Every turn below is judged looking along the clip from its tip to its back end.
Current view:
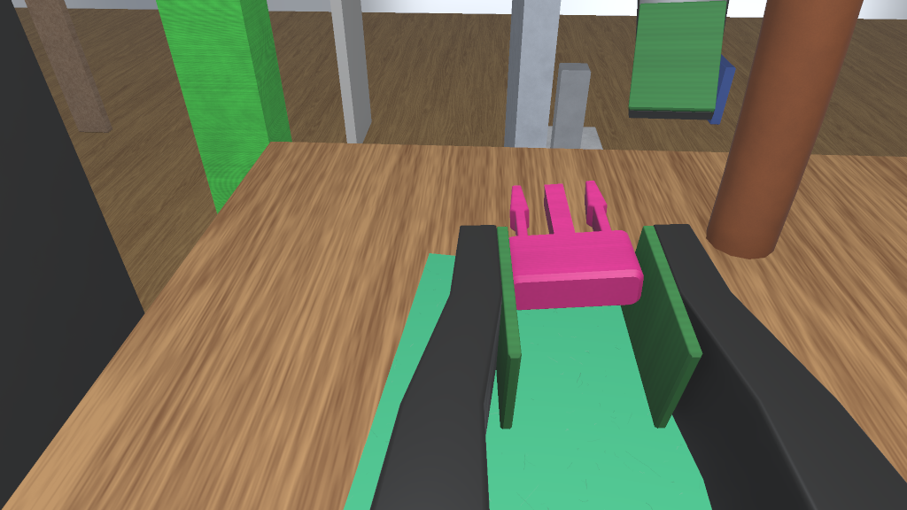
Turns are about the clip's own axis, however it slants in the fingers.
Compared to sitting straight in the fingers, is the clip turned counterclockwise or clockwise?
clockwise
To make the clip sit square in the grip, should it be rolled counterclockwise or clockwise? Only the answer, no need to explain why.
counterclockwise
